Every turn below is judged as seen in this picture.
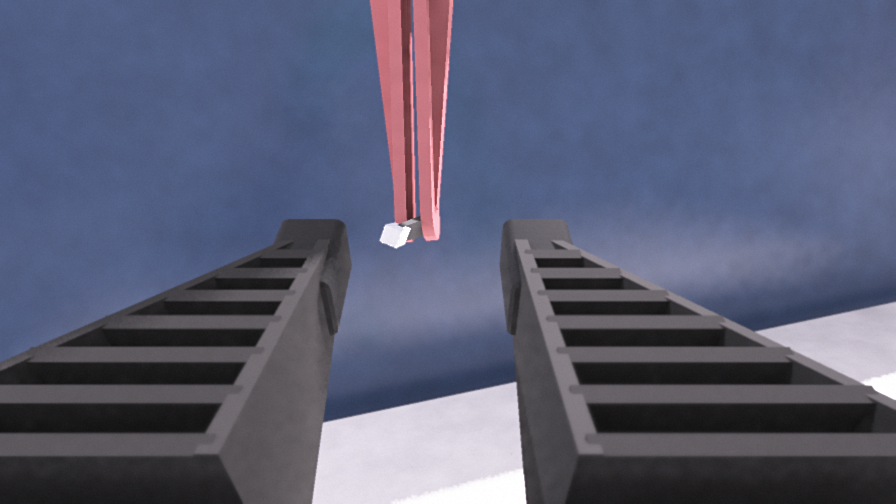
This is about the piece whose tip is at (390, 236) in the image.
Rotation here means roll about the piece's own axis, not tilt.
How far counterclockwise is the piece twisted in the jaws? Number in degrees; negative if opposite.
-26
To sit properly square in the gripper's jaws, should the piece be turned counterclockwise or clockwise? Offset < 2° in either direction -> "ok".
counterclockwise
